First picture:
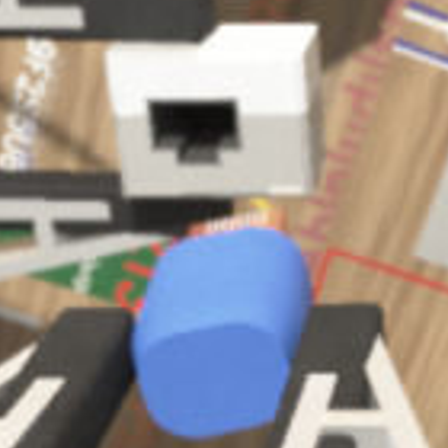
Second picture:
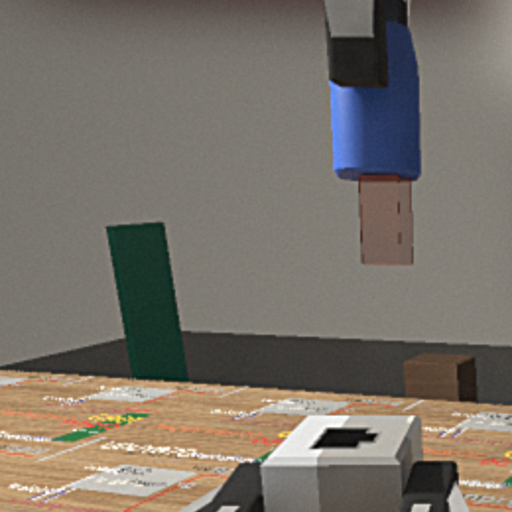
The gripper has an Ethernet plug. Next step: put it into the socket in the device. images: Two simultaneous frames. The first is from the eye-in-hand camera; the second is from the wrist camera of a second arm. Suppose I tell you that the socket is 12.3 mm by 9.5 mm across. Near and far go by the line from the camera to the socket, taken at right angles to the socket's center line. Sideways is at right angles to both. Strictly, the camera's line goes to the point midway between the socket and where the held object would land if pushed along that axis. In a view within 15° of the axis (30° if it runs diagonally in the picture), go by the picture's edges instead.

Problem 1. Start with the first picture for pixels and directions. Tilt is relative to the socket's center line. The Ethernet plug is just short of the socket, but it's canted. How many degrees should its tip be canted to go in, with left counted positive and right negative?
-5°
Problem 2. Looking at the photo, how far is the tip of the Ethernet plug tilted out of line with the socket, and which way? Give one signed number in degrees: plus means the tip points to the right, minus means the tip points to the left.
-5°
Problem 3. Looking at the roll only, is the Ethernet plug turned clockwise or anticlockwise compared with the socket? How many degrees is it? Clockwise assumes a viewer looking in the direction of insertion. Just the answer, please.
Anticlockwise, 10 degrees
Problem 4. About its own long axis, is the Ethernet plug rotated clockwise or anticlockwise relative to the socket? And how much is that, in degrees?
Anticlockwise, 10 degrees
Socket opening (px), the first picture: (194, 124)
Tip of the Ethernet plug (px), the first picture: (244, 239)
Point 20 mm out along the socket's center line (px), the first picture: (162, 170)
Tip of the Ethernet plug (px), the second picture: (381, 265)
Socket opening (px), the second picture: (341, 438)
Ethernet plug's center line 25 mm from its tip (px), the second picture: (376, 117)
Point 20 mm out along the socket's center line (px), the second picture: (333, 323)
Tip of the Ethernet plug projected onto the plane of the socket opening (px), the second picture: (389, 419)
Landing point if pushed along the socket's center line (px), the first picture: (279, 166)
